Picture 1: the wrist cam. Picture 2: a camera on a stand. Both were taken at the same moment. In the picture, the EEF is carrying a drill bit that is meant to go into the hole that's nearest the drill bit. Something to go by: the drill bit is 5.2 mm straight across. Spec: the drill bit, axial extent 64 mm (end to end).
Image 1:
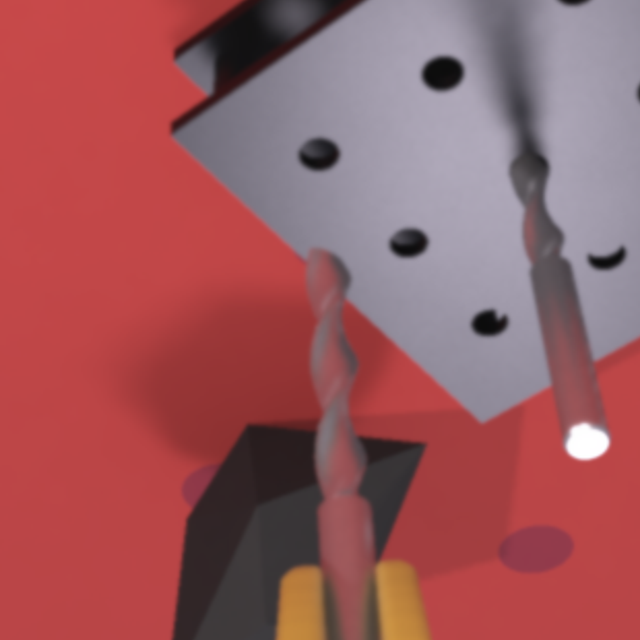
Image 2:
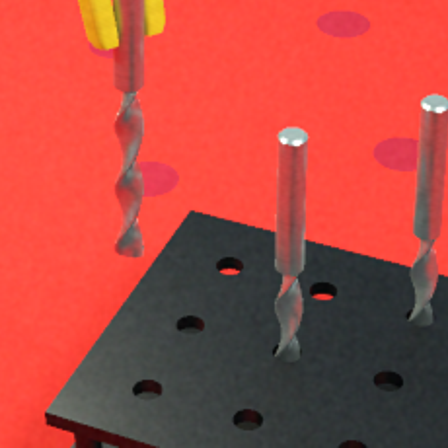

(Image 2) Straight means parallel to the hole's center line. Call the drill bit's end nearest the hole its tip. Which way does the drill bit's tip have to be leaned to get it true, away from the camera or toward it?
Toward
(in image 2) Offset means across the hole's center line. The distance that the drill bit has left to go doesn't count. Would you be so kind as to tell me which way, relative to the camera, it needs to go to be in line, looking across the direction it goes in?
Toward the camera
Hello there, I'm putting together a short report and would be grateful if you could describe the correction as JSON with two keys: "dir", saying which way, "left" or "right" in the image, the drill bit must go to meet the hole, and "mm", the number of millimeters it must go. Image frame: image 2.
{"dir": "right", "mm": 3}
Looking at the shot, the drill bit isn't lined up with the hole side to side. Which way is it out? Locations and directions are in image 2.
Left
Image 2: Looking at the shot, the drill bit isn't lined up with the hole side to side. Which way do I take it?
Right
